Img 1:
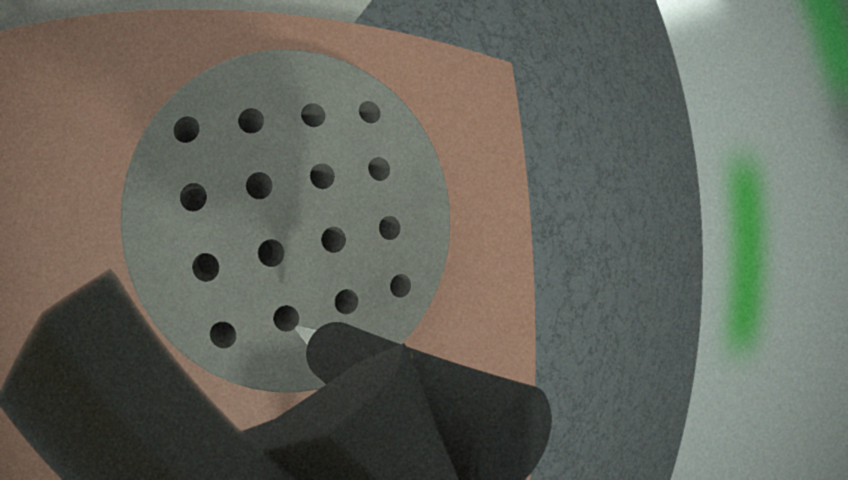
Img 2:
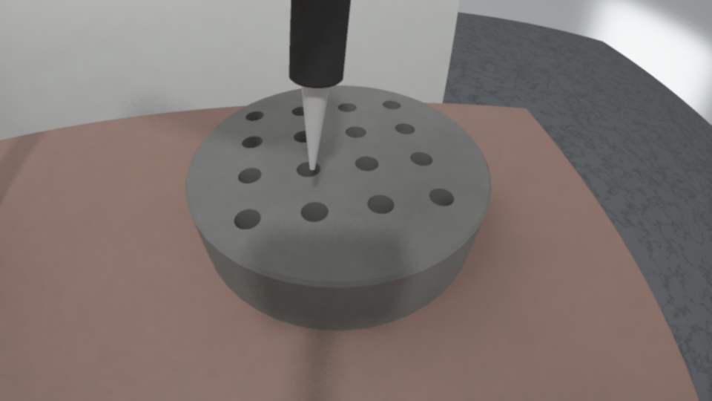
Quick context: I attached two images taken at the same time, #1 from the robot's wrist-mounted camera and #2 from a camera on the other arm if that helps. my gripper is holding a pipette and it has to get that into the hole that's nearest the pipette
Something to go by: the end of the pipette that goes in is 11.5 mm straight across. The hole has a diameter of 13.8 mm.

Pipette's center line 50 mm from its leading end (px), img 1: (343, 357)
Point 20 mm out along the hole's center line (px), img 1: (294, 327)

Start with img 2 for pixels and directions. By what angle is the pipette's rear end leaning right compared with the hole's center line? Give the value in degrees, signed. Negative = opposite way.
4
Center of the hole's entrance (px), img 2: (314, 211)
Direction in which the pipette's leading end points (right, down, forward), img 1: [-0.59, 0.06, 0.81]

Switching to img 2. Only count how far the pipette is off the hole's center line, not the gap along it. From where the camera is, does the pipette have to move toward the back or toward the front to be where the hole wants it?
front

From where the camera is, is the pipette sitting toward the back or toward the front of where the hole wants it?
back
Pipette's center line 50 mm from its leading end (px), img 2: (317, 60)
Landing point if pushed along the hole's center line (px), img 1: (286, 316)
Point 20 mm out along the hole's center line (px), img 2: (312, 180)
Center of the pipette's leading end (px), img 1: (297, 328)
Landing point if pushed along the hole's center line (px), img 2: (315, 210)
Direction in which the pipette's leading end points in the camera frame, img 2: [-0.10, 0.74, 0.66]
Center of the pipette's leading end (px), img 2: (312, 168)
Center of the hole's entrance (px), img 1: (286, 318)

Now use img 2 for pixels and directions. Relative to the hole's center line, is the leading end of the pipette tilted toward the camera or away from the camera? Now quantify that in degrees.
Toward, 1 degree
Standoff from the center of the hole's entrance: 26 mm
